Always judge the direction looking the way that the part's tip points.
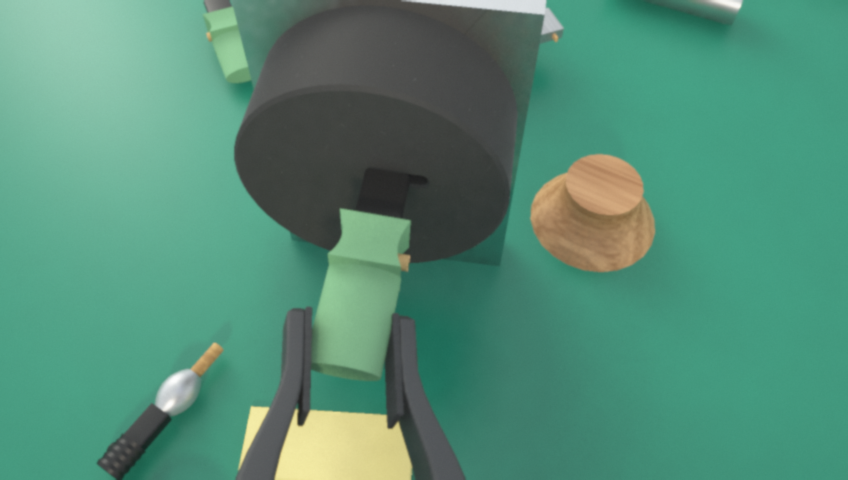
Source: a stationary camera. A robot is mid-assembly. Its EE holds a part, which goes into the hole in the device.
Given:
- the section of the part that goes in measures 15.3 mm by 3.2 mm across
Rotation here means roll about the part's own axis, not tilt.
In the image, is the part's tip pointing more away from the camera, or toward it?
away

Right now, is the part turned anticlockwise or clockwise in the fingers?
anticlockwise

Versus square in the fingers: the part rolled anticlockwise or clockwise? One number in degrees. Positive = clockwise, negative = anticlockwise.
-14
